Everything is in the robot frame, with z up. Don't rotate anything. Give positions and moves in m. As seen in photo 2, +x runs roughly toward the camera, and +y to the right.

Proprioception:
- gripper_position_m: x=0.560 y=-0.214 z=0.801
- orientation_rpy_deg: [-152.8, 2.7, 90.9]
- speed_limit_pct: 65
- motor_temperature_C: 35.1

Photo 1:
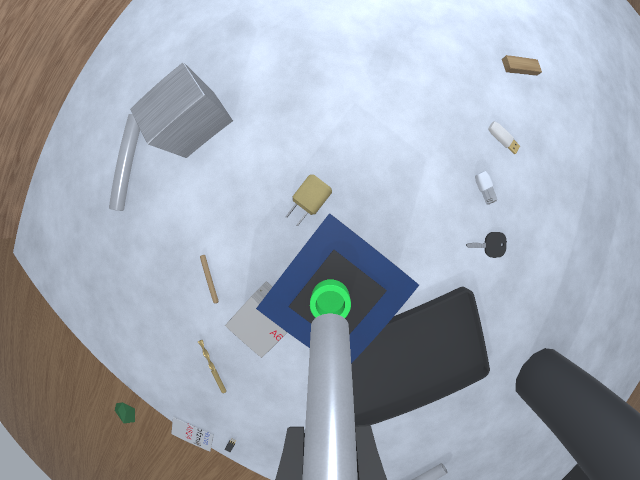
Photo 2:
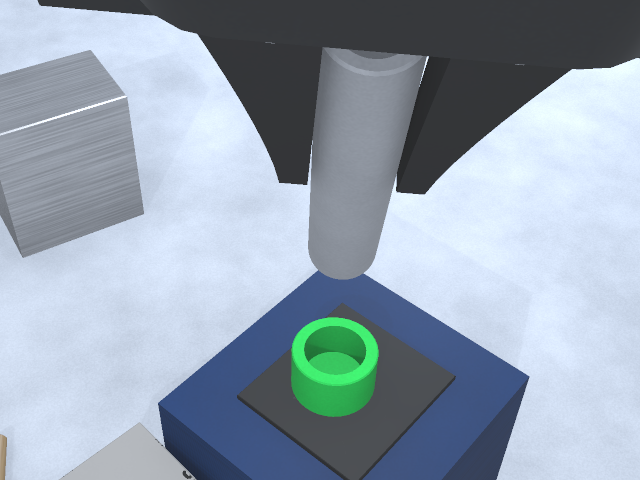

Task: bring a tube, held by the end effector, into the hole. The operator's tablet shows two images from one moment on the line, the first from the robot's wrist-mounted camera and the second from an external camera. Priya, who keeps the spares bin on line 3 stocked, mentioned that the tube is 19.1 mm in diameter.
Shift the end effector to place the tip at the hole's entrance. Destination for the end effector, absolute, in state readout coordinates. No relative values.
x=0.562 y=-0.214 z=0.758
